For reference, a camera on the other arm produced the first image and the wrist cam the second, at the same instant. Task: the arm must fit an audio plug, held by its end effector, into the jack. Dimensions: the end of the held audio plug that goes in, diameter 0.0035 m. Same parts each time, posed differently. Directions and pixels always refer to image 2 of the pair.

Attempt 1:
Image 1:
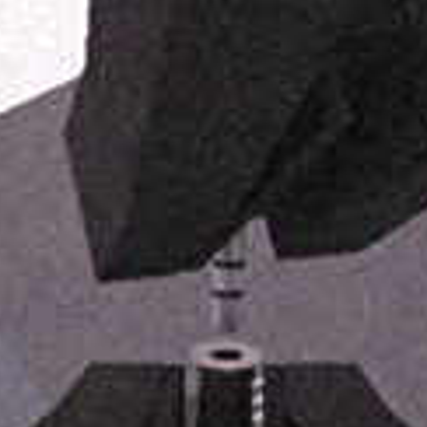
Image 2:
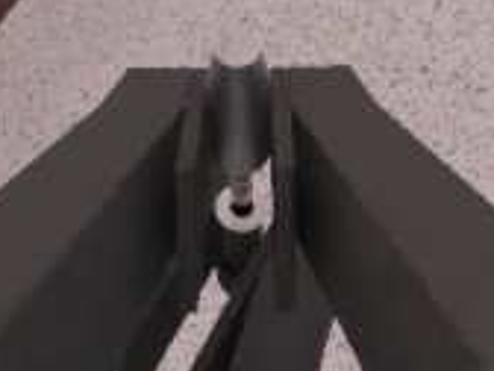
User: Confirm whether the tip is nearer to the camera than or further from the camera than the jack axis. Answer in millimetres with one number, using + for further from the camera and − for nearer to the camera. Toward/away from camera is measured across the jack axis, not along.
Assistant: 0
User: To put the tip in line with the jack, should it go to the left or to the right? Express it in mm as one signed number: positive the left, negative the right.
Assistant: 0
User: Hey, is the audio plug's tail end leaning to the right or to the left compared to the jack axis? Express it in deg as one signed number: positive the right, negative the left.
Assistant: 0
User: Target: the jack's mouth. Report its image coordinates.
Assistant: [242, 207]
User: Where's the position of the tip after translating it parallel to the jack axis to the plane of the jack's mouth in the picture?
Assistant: [242, 207]

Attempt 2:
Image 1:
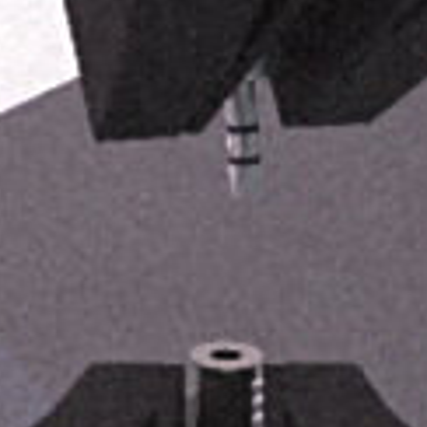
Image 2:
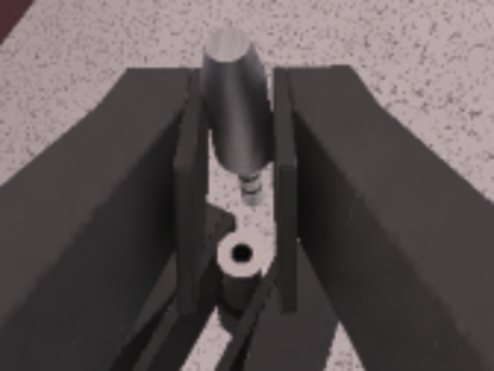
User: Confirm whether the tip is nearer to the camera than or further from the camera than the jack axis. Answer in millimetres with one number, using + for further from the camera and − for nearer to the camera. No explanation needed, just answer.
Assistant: 0
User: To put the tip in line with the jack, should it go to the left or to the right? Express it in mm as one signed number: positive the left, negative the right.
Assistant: 2
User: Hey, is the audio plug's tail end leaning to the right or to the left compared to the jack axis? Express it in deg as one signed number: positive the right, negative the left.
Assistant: -5
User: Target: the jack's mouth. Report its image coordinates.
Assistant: [241, 253]
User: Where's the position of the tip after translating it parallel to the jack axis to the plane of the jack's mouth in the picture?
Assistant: [254, 253]

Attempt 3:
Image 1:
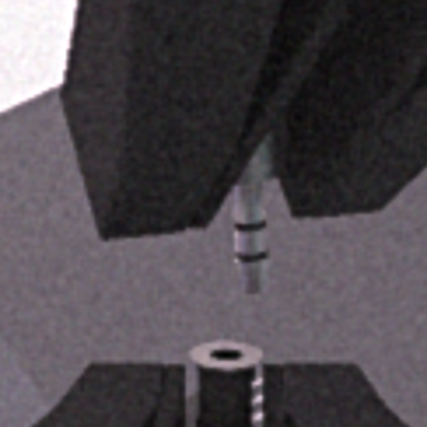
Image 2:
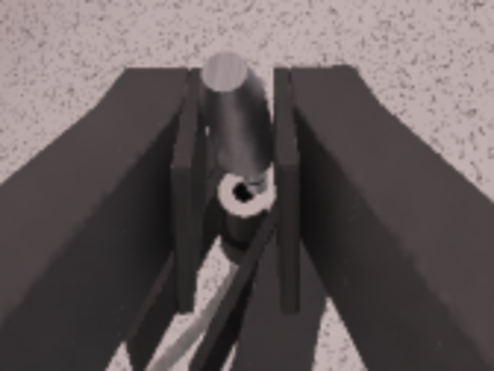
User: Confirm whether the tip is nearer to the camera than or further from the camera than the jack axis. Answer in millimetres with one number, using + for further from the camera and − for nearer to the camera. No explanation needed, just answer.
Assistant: -2
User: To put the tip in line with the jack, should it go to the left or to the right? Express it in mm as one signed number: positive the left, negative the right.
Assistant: 2
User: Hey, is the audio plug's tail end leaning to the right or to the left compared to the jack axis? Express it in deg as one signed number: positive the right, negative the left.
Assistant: -6
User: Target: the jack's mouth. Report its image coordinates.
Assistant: [244, 191]
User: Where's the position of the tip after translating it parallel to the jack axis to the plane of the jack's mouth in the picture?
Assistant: [258, 204]

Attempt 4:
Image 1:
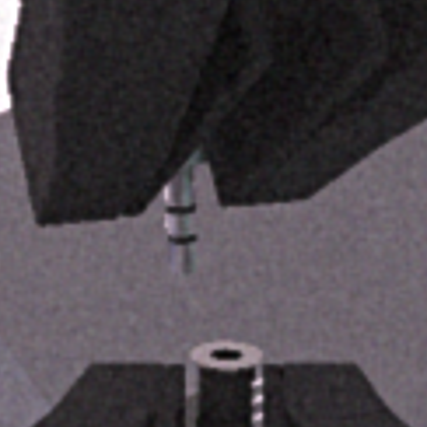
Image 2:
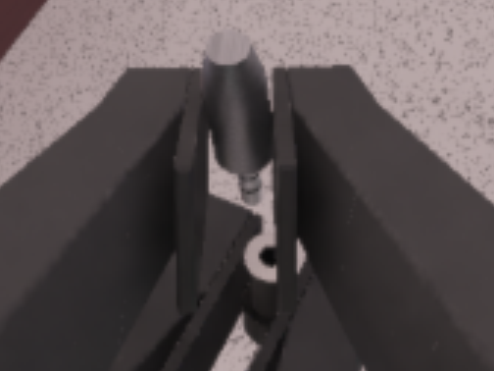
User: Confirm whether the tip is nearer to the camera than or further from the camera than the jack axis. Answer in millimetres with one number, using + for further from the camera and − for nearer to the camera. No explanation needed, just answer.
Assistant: 6
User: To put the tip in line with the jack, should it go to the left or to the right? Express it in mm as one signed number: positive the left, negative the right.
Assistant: -3
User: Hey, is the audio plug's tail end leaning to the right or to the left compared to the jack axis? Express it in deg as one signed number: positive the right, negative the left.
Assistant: -4
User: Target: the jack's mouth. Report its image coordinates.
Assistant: [271, 256]
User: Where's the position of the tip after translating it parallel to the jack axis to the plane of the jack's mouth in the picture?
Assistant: [252, 224]
